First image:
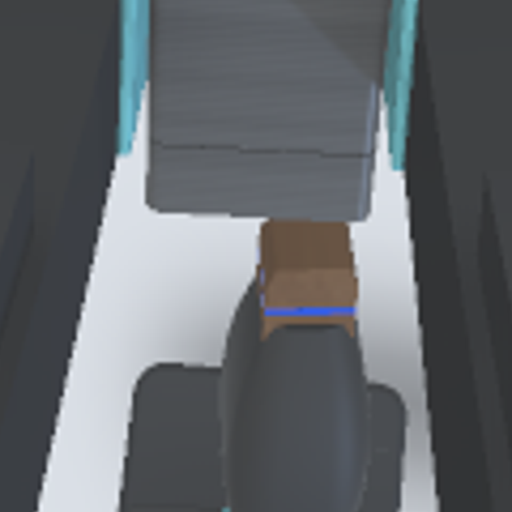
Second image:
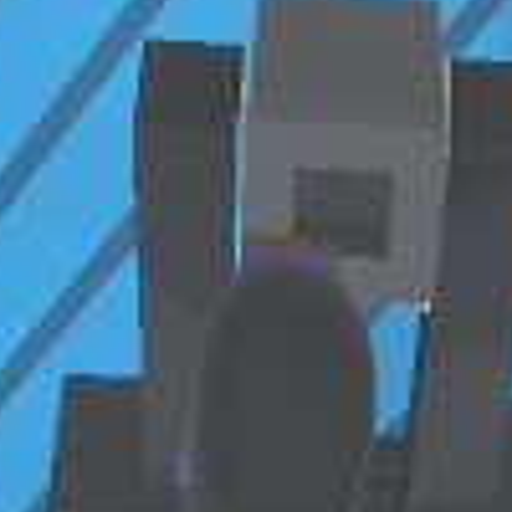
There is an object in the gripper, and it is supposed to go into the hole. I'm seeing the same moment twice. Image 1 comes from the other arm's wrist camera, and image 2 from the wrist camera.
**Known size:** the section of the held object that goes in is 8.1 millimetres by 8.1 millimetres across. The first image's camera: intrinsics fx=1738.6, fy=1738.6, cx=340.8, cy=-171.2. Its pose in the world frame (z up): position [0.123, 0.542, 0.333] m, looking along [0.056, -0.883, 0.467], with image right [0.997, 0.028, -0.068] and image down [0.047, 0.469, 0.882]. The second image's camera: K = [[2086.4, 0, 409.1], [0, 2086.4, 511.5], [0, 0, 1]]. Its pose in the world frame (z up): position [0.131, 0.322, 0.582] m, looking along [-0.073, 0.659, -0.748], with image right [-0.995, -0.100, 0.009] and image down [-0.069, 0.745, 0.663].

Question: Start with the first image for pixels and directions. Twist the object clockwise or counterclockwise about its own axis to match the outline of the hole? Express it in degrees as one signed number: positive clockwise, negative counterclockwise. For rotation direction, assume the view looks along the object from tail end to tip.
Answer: -6
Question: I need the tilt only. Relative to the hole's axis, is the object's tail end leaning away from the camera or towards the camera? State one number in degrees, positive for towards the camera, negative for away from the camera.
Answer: 0
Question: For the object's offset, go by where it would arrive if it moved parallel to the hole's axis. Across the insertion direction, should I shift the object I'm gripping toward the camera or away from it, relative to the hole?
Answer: I should shift it toward the camera.
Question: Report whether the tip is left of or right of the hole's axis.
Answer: right
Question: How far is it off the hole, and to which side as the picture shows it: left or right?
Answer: 4.7 mm to the right
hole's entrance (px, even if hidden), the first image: (262, 142)
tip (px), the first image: (309, 242)
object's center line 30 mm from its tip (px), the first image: (288, 468)
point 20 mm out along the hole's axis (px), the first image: (251, 312)
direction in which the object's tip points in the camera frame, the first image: [0.08, -0.86, -0.51]
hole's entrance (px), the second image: (342, 214)
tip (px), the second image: (284, 269)
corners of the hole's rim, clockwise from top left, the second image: (294, 168), (394, 174), (387, 259), (291, 253)
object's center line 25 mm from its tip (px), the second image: (277, 449)
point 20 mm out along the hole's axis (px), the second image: (339, 339)
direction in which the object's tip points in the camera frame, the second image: [-0.02, -0.62, 0.78]
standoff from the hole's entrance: 13.2 mm
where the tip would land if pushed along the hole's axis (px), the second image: (289, 190)
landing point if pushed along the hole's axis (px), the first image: (319, 128)
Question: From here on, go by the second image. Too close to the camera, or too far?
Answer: Too close.
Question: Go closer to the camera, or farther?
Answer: Farther.
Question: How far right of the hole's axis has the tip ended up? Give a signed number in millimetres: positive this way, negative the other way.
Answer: -4.7
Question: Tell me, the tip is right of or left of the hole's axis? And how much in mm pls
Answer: left, 4.7 mm
